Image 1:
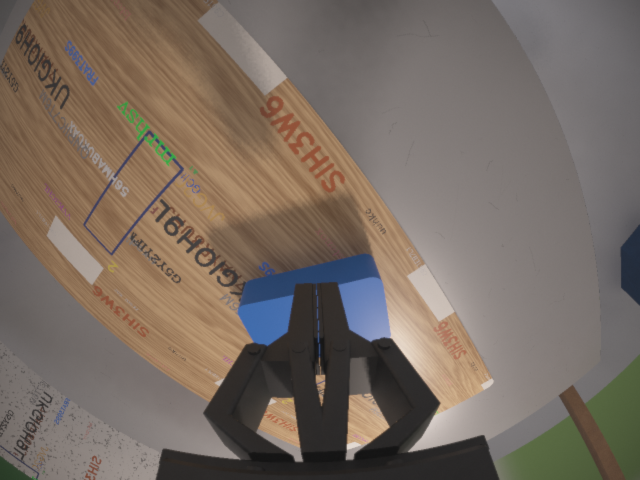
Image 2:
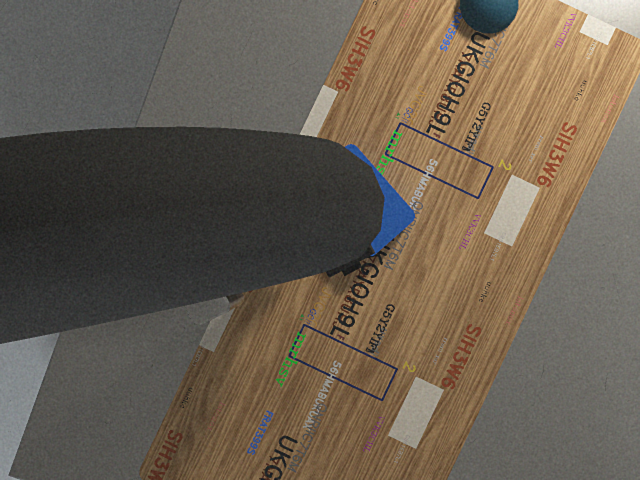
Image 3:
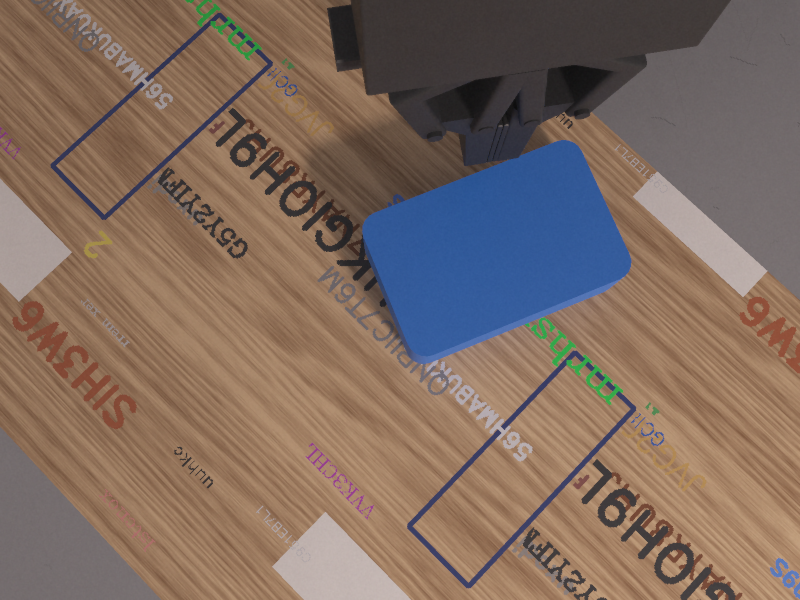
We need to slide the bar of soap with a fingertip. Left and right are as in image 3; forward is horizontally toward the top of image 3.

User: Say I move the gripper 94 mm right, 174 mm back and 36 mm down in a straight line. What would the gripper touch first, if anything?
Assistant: Nothing
